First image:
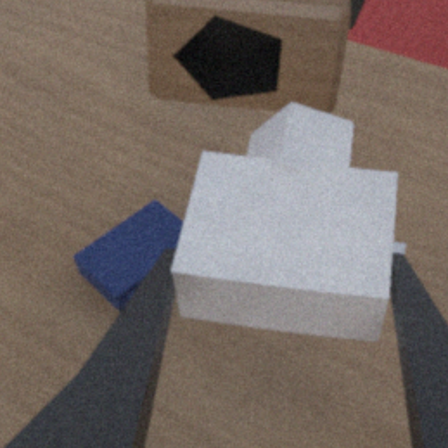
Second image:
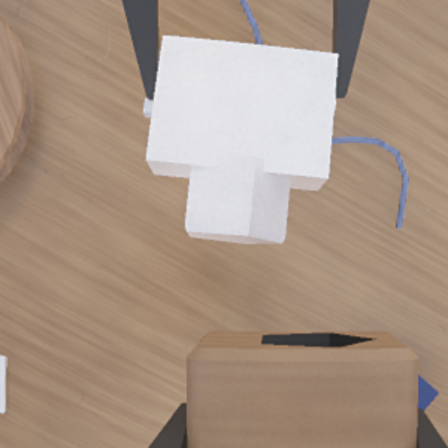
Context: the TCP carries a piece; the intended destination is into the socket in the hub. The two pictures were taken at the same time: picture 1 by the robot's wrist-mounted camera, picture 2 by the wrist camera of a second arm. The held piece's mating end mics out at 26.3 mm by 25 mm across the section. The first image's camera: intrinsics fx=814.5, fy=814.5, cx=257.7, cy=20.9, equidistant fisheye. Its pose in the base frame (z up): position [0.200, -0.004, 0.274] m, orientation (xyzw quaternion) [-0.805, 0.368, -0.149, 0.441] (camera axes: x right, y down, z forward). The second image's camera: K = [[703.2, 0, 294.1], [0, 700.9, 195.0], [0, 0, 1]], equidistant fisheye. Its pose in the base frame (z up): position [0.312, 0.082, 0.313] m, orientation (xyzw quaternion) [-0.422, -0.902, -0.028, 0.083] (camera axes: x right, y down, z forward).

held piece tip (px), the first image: (306, 137)
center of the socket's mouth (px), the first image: (231, 61)
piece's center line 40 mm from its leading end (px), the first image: (284, 276)
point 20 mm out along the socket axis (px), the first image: (223, 113)
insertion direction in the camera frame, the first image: [0.08, -0.62, 0.78]
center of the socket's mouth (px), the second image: (313, 339)
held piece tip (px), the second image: (230, 238)
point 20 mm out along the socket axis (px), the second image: (314, 260)
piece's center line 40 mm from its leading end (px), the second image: (245, 87)
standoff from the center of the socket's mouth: 25.5 mm
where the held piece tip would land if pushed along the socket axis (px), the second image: (229, 338)
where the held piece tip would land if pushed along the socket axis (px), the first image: (309, 69)
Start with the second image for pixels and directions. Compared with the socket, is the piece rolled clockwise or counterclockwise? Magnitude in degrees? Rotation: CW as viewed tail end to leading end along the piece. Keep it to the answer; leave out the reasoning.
counterclockwise, 4 deg
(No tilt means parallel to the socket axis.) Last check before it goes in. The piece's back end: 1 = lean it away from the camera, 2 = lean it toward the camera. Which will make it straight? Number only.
2
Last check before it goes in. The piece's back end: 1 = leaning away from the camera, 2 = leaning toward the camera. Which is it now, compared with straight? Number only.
1
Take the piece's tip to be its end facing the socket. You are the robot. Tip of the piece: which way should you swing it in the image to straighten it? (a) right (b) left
a
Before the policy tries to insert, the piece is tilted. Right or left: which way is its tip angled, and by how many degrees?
Left, 5 degrees
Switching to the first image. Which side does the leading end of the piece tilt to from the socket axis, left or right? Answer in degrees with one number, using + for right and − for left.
5
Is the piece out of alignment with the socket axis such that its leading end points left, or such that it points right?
right
